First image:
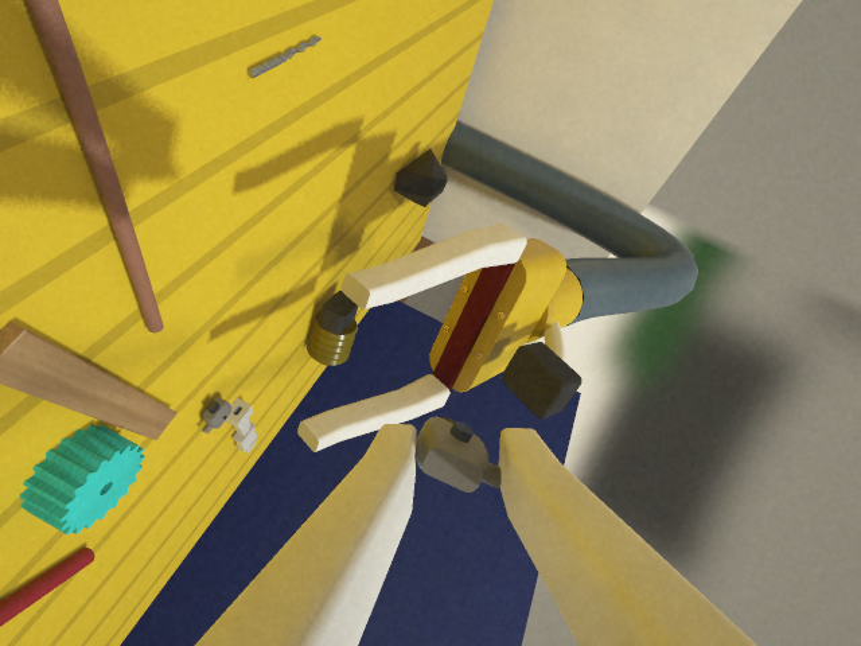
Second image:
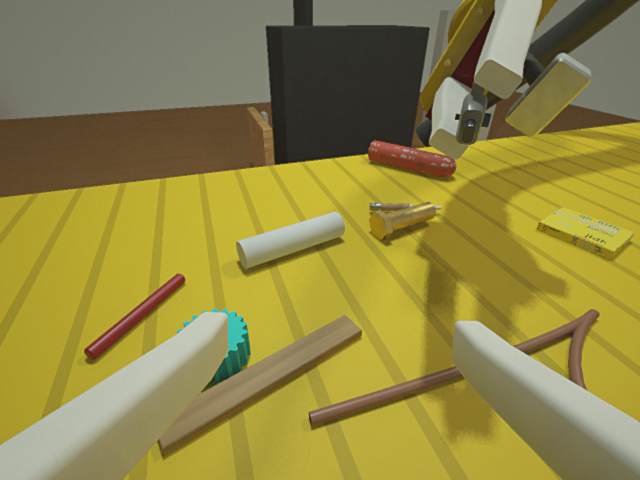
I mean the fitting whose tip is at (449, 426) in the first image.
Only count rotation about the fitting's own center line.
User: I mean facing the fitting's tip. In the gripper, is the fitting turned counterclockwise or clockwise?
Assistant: counterclockwise
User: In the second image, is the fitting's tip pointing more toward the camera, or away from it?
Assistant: toward
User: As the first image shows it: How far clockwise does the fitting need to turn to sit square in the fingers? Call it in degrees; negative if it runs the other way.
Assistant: -24
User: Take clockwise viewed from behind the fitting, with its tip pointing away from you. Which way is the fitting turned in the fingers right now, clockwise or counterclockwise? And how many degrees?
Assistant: clockwise, 24 deg
